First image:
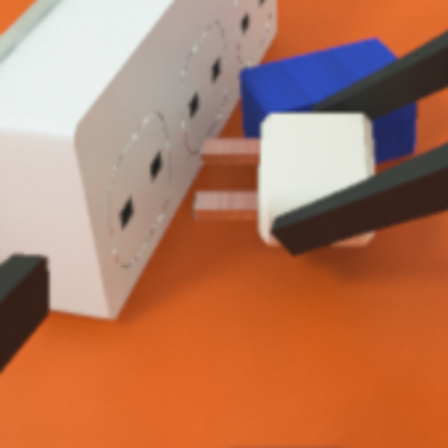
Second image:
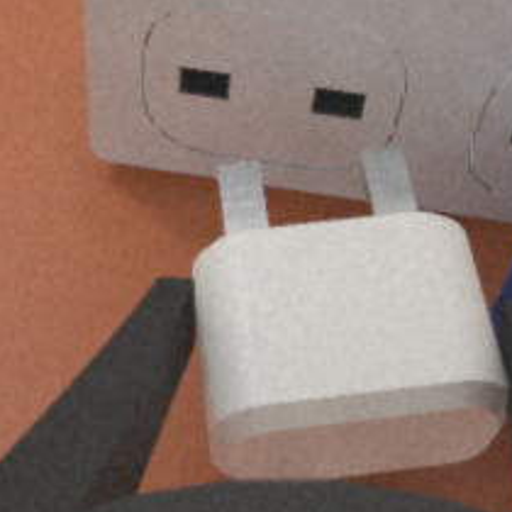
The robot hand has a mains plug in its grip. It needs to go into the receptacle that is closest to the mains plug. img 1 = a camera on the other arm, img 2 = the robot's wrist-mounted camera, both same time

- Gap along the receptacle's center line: 14 mm
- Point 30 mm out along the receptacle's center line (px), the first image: [246, 202]
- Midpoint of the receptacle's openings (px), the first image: [141, 189]
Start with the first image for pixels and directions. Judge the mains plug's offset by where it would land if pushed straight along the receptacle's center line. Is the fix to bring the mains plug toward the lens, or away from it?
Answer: Toward the lens, 6 mm.
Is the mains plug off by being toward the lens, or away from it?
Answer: Away from the lens, 6 mm.
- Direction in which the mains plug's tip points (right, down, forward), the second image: [-0.12, -0.80, 0.59]
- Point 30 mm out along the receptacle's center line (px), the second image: [248, 238]
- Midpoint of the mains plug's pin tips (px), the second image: [309, 161]
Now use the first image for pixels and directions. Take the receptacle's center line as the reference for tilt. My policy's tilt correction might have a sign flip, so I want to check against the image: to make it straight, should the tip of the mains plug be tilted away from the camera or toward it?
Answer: The tip should be tilted away from the camera.
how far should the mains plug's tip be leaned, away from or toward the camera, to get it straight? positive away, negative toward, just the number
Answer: +12°
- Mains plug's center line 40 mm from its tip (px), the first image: [342, 177]
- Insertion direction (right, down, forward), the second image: [0.11, -0.77, 0.63]
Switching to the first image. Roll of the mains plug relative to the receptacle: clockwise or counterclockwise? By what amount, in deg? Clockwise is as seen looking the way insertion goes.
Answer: Counterclockwise, 7°
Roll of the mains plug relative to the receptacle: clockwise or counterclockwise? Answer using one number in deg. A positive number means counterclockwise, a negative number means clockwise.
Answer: 7
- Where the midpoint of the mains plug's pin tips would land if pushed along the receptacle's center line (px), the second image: [316, 98]
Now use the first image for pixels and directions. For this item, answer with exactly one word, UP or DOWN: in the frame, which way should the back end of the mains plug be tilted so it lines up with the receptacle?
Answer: DOWN
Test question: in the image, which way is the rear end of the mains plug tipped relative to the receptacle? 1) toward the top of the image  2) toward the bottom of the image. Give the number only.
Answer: 1
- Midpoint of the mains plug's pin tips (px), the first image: [197, 178]
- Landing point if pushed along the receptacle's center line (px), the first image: [151, 172]
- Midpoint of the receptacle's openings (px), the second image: [271, 93]
